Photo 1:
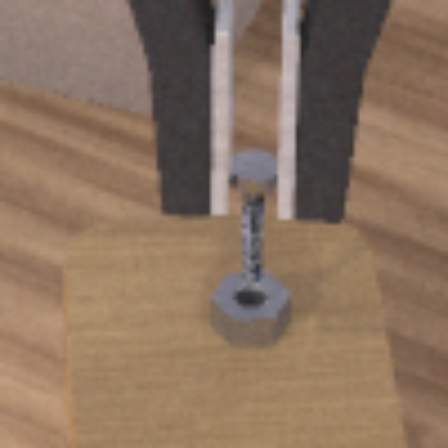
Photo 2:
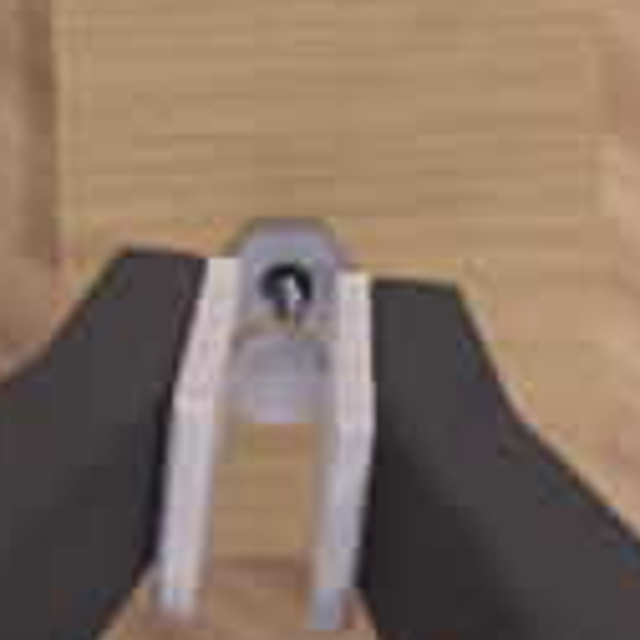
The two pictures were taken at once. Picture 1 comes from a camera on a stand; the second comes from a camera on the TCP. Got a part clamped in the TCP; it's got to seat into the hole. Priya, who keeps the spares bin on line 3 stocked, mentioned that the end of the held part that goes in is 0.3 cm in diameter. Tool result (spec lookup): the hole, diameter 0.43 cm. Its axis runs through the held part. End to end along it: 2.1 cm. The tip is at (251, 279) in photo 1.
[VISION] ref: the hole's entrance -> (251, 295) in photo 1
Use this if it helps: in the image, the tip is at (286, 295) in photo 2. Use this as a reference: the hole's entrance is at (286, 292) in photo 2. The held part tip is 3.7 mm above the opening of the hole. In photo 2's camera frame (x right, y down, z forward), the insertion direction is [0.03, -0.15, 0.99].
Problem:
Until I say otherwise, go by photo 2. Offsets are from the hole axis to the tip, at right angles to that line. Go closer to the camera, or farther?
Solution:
Farther.
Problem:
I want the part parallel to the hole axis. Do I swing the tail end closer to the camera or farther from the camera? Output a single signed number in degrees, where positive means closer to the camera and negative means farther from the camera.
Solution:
0
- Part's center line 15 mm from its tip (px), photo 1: (253, 200)
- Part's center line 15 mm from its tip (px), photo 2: (280, 350)
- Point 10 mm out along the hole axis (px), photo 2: (283, 327)
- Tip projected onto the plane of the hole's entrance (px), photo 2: (287, 282)
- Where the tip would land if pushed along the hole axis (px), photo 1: (250, 299)
